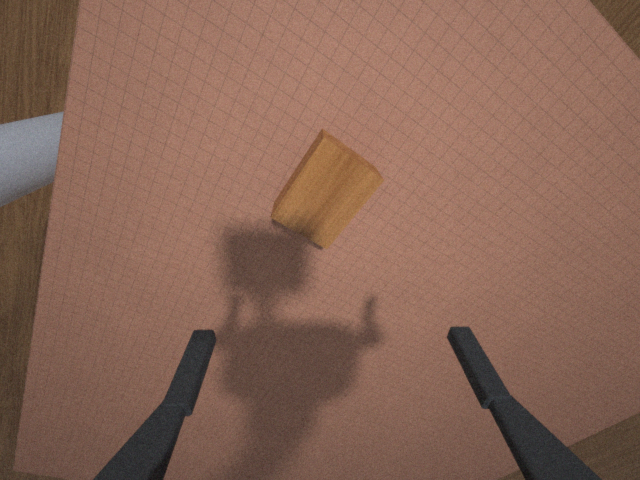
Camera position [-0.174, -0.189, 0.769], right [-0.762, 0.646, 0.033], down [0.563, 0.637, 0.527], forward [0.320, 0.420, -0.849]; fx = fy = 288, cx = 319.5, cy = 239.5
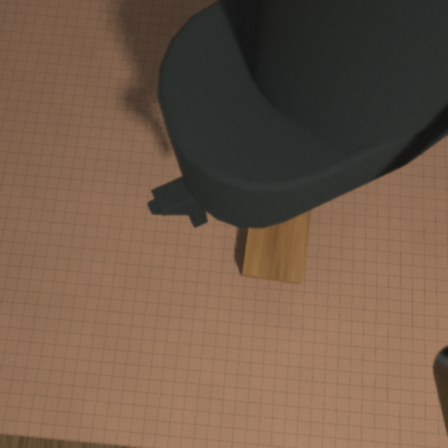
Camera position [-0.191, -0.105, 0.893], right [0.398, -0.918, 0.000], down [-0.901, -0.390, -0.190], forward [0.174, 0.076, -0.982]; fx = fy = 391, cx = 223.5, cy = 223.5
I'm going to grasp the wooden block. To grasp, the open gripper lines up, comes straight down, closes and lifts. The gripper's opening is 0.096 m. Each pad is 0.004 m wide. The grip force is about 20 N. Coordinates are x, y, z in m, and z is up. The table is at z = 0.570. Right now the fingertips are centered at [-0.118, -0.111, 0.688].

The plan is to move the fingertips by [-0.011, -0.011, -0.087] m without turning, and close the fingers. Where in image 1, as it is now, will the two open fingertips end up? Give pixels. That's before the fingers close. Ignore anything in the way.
[250, 207] and [400, 208]

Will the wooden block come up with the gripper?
No
